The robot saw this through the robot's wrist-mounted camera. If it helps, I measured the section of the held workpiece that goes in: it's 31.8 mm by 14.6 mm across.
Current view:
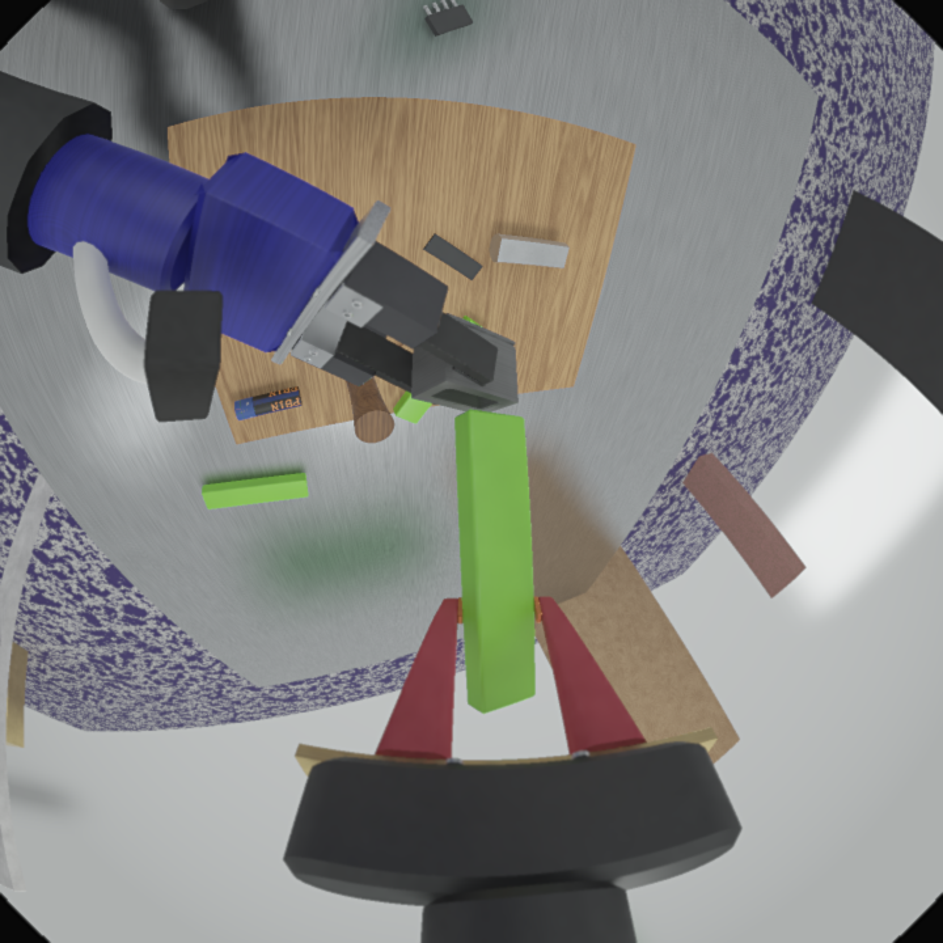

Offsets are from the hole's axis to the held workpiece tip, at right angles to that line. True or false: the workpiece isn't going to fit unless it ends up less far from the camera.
False
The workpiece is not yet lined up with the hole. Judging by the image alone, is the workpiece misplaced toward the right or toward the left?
Toward the right
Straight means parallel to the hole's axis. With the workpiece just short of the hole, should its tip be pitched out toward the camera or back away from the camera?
Back away from the camera
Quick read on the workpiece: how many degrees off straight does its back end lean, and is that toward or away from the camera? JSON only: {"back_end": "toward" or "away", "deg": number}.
{"back_end": "away", "deg": 2}
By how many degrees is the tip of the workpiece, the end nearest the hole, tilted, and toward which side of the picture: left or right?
2° to the left
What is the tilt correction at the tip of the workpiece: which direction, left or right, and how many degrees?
Right, 2°
